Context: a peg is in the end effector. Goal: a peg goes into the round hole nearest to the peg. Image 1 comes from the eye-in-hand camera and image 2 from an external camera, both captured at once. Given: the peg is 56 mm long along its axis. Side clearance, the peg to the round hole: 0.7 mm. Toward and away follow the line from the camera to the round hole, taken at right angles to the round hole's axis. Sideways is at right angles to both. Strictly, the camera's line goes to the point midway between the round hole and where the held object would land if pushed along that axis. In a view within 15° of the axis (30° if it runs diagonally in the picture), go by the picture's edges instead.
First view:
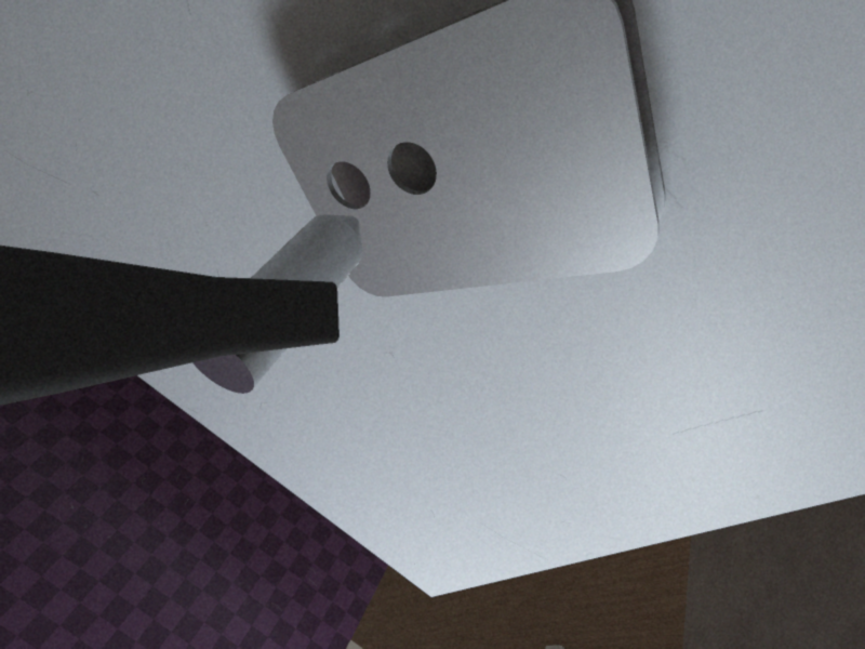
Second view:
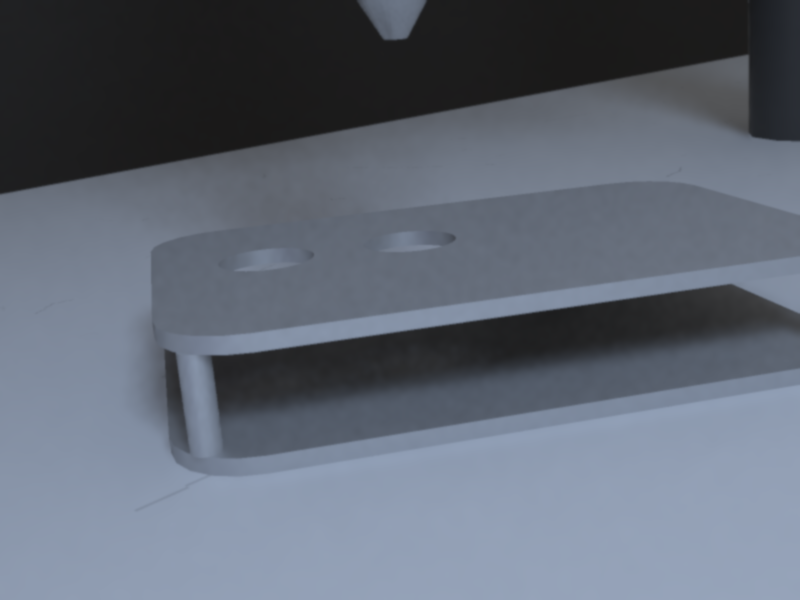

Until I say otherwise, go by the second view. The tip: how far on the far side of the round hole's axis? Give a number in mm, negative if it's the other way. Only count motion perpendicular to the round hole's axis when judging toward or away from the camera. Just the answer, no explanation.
0

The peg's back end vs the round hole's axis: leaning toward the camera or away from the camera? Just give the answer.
toward

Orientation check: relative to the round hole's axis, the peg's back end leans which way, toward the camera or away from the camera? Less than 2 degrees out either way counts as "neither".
toward
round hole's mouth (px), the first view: [411, 169]
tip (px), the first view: [352, 222]
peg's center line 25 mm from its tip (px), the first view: [303, 275]
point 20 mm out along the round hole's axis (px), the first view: [382, 195]
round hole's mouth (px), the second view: [409, 241]
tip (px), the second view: [395, 38]
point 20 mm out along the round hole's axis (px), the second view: [401, 136]
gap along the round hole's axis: 38 mm
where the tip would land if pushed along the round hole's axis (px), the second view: [411, 240]
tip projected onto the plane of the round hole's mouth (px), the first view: [412, 168]

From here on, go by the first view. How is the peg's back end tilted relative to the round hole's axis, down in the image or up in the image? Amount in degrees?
3 degrees down

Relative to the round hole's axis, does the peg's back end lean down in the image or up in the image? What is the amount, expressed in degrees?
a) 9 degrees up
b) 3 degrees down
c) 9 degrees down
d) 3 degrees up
b
